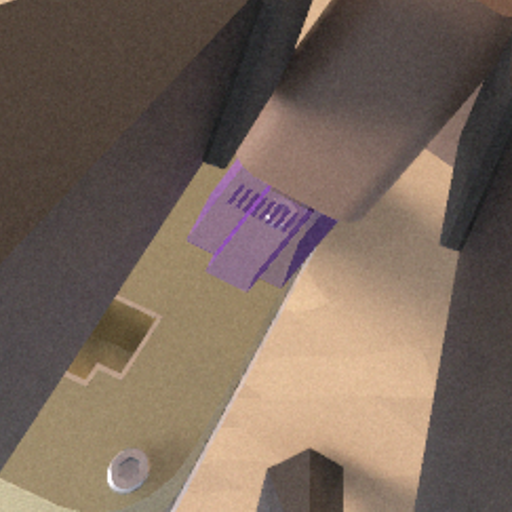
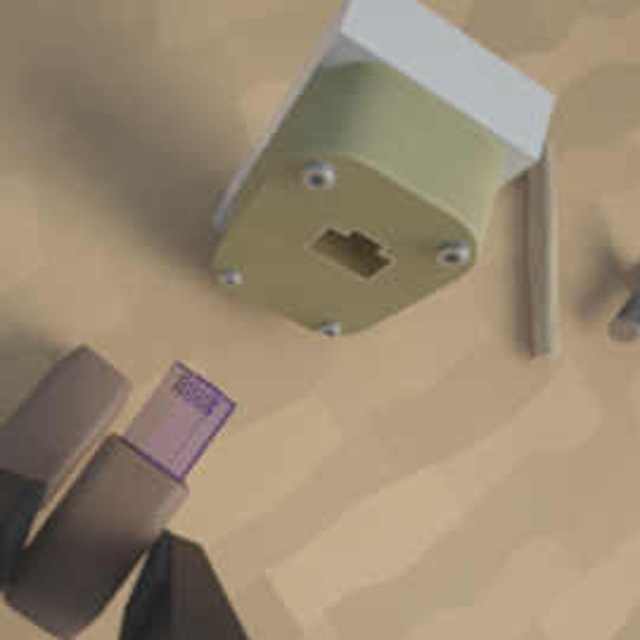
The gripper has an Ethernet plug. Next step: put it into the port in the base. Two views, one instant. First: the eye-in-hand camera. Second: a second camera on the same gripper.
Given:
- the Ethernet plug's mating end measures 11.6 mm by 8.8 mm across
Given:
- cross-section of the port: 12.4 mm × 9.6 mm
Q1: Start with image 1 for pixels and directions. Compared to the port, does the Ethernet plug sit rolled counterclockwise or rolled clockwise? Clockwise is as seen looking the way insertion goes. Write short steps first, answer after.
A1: Across its tip, its midline runs from [197, 218] to [288, 265]
Matched to the port, that would run from [199, 214] to [286, 270]
So it's rolled about 6° counterclockwise
Answer: Counterclockwise
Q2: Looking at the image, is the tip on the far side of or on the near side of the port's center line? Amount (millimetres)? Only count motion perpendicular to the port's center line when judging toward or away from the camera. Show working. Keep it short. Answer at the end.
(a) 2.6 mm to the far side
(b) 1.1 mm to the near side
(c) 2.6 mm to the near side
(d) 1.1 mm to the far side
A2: Image 1: tip at [243, 242], port at [95, 325]
Image 2: tip at [205, 383], port at [349, 254]
Let g be the gap along the axis, d the offset away from image 1's camera, and s the offset to the right in image 1
s ≈ 14.8 mm
In image 1 it looks 6.6 mm out along the axis: 0.36 g + 0.92 d - 0.13 s = 6.6
In image 2 it looks 23.7 mm out along the axis: 0.82 g + 0.57 d + 0.02 s = 23.7
Solving: g = 30.4 mm, d = -2.6 mm
Answer: c
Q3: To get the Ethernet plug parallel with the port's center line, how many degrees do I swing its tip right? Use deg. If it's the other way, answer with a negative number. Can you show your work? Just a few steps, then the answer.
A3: Tip at [243, 242]
30 mm back along its center line: [381, 69]
If it were straight, that would be at [287, 94]
The difference has a component of 95.2 px right
At about 10.59 px/mm, that's 95.2 / 10.59 = 9.0 mm
Its back end leans asin(9.0 / 30) = 17° that way, so its tip points left
Answer: +17
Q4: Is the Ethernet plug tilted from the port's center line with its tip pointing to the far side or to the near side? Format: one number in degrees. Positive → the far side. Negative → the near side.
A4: -10
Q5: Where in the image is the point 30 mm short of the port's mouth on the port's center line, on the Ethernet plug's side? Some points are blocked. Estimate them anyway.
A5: [104, 216]
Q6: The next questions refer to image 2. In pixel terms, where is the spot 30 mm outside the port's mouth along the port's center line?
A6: [295, 414]
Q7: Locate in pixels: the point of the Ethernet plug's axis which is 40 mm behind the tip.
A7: [60, 585]
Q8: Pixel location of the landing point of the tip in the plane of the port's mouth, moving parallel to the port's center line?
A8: [266, 224]
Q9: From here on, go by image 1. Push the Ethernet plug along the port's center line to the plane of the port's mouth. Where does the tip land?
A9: [213, 346]
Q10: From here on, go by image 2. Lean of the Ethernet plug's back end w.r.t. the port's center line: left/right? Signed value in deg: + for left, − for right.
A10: +16
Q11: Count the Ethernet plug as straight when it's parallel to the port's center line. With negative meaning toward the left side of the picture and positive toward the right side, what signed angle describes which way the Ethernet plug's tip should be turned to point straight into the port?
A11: -16°
